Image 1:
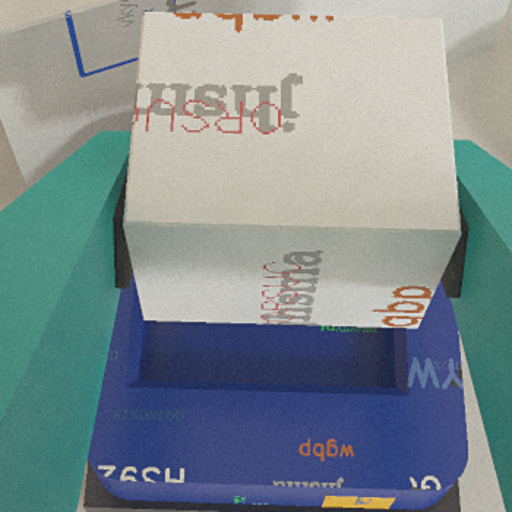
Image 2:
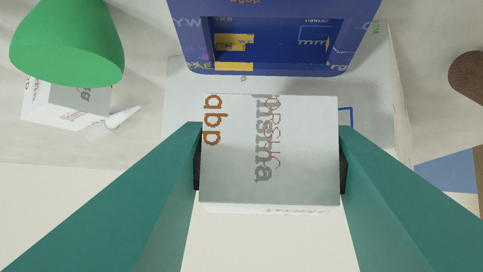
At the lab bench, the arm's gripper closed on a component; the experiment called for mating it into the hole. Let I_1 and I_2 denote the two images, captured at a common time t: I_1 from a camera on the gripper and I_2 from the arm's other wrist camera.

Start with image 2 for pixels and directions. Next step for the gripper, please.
It's lined up and straight, so slide it straight in.
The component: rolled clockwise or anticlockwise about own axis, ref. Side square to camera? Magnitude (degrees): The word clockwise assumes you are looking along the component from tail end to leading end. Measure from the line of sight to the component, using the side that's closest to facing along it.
clockwise, 2 degrees
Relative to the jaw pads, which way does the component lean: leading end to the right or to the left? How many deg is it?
0 degrees
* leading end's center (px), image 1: (281, 227)
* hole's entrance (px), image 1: (268, 282)
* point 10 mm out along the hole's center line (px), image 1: (270, 261)
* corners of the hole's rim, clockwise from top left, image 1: (151, 190), (388, 196), (397, 384), (137, 376)
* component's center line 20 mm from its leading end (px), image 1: (286, 169)
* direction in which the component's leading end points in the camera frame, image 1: [0.01, 0.49, 0.87]
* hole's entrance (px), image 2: (272, 46)
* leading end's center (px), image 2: (268, 110)
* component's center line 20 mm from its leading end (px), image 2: (267, 165)
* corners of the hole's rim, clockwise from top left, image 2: (206, 19), (345, 22), (326, 68), (214, 66)
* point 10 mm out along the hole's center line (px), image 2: (272, 71)
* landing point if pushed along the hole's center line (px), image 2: (269, 45)
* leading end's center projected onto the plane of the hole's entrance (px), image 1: (275, 286)
